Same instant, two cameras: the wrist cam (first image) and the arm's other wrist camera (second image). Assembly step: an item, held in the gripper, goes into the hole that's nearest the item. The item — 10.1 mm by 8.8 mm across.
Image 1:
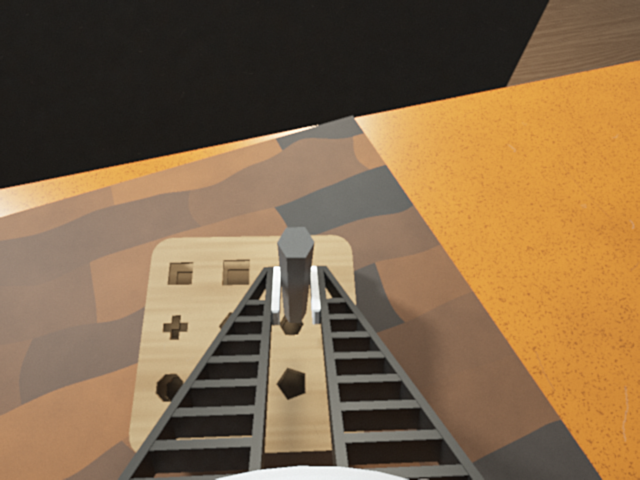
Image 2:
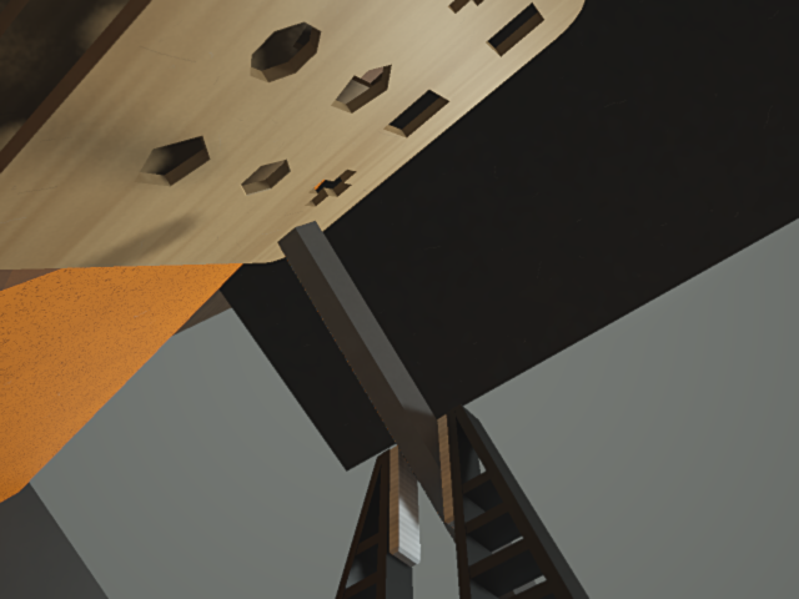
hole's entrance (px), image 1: (291, 324)
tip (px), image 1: (295, 313)
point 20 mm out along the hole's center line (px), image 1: (291, 314)
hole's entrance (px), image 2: (266, 177)
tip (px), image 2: (297, 235)
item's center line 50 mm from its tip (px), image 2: (426, 449)
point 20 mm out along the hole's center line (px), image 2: (315, 259)
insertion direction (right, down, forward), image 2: [-0.53, -0.83, 0.17]
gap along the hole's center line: 12.9 mm
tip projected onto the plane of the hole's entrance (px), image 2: (266, 184)
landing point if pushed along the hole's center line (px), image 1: (295, 319)
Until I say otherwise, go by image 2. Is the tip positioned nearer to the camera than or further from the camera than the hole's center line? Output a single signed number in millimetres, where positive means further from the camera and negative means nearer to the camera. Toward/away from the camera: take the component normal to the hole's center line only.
2.8
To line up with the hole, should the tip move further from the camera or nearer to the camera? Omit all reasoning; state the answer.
nearer
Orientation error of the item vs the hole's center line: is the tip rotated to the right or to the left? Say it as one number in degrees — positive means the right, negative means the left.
0
